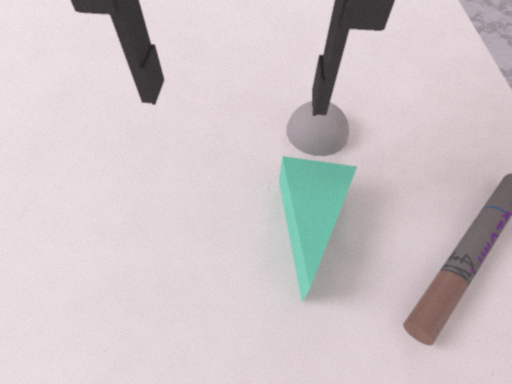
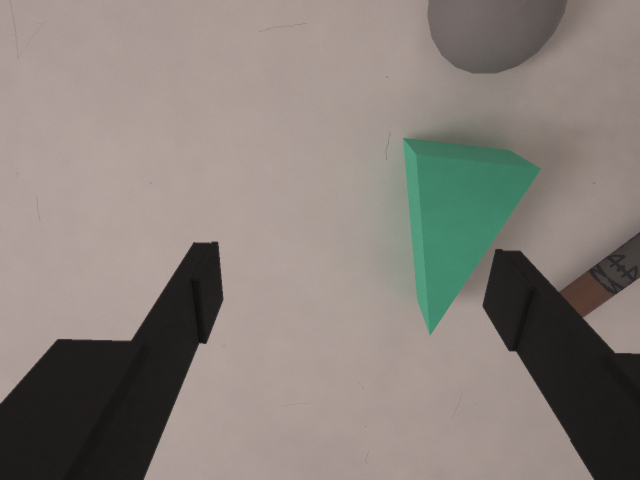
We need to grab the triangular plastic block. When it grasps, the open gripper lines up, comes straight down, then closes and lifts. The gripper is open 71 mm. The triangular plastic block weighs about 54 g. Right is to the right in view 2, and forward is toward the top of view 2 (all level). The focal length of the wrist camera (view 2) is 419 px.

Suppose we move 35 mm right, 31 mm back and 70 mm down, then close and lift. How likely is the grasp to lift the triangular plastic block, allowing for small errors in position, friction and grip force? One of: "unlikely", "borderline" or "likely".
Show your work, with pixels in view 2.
Open fingertips: (340, 252) and (498, 256)
Their height above the table: 20 mm
Way in: clear.
The fingers overlap it by 10 mm from their tips.
Width at the pads: 25 mm
Once gripped, the pads press on it about 15° from head-on.
Weight: about 54 g
Center of mass: (450, 214), 18 mm horizontally from the middle of where it's gripped
The pads can hold that.
Answer: likely
